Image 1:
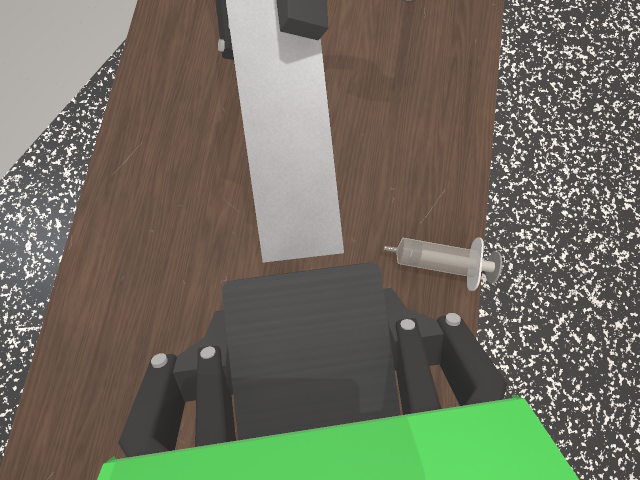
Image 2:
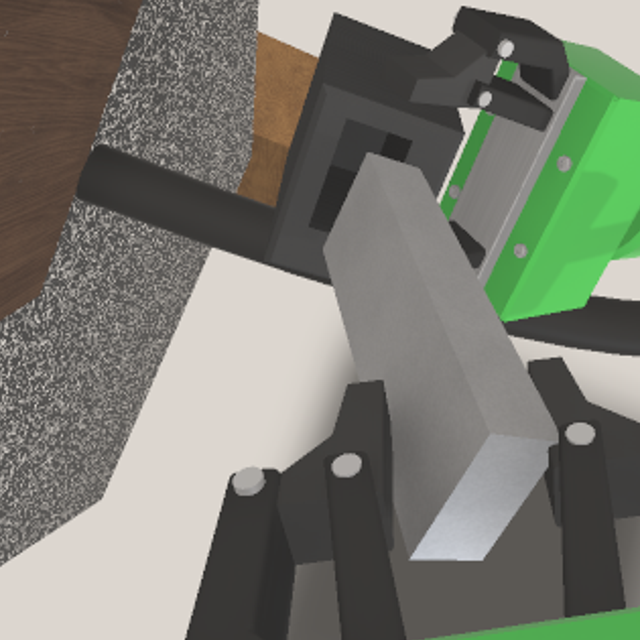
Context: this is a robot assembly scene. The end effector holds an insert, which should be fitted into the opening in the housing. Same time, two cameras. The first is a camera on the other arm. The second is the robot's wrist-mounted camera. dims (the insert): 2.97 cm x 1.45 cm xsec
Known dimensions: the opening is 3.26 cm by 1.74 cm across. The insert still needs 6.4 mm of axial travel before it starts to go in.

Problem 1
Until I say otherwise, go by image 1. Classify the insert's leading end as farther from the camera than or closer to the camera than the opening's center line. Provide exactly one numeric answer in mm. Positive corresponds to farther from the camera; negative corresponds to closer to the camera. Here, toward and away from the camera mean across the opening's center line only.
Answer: -4
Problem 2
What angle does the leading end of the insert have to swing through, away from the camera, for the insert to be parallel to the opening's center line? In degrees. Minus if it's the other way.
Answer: -12
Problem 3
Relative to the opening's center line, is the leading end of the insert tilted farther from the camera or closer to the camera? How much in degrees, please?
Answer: farther, 12 degrees
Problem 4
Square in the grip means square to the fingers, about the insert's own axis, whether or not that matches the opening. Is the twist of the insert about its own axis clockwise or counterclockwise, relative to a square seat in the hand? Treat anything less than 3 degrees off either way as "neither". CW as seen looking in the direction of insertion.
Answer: clockwise
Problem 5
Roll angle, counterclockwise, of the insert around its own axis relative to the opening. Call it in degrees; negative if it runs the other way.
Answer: -4
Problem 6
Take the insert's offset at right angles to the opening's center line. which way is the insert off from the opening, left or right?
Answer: left
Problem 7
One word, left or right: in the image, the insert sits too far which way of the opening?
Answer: left
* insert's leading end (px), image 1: (304, 254)
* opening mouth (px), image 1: (312, 269)
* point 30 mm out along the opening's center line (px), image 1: (303, 194)
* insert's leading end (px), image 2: (370, 209)
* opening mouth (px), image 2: (359, 184)
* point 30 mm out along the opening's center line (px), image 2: (358, 242)
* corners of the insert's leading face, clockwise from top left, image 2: (367, 151), (419, 168), (373, 261), (322, 249)
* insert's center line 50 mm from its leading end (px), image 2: (419, 333)
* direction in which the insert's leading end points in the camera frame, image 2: [-0.33, -0.56, 0.76]
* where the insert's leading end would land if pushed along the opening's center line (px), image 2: (370, 198)
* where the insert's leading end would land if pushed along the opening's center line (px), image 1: (306, 270)
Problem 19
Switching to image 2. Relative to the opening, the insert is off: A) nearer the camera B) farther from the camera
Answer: B
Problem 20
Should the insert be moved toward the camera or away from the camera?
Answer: toward the camera
